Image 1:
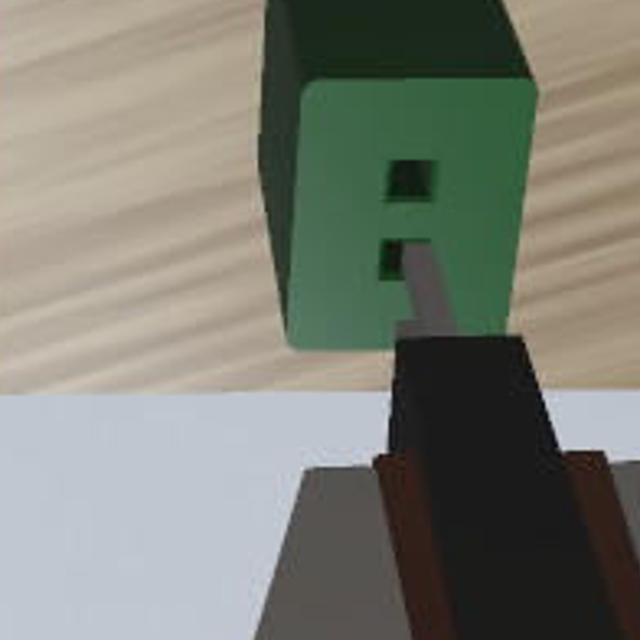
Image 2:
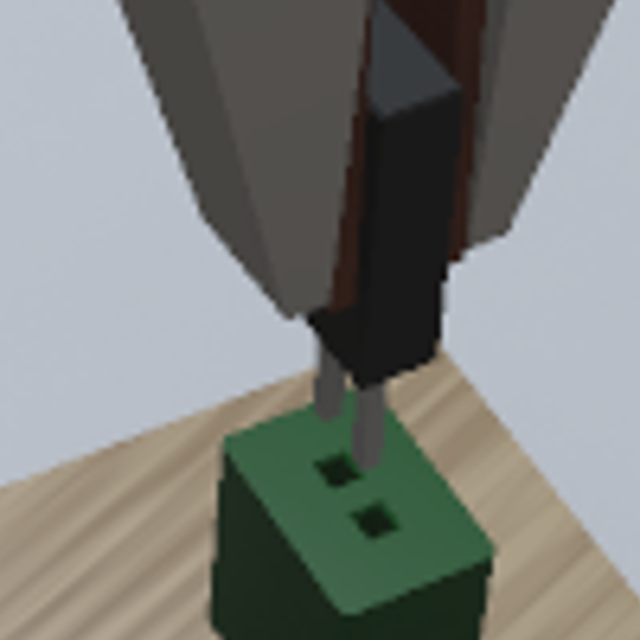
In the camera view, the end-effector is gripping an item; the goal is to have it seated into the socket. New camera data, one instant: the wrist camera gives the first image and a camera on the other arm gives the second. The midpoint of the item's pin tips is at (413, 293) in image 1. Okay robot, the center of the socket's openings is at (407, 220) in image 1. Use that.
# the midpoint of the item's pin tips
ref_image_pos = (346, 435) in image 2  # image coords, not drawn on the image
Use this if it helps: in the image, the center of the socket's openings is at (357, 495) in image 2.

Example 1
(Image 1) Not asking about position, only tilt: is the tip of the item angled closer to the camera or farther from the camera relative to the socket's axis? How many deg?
Closer, 1°
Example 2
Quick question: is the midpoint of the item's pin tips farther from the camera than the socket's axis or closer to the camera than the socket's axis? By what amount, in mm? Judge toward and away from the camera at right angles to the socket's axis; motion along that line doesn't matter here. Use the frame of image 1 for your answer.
Farther, 2 mm
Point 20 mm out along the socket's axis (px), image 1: (466, 442)
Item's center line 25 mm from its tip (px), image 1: (500, 613)
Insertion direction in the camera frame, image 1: [0.01, -0.56, 0.83]
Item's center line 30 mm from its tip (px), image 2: (371, 124)
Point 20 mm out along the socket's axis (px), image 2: (380, 299)
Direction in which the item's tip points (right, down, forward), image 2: [-0.02, 0.76, 0.65]
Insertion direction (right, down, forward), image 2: [-0.04, 0.75, 0.66]
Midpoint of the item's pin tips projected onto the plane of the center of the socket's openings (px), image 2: (342, 473)
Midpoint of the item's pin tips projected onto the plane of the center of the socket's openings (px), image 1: (402, 253)
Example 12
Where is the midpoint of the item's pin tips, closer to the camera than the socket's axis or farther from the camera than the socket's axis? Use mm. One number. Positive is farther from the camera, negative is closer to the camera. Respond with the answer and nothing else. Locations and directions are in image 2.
2
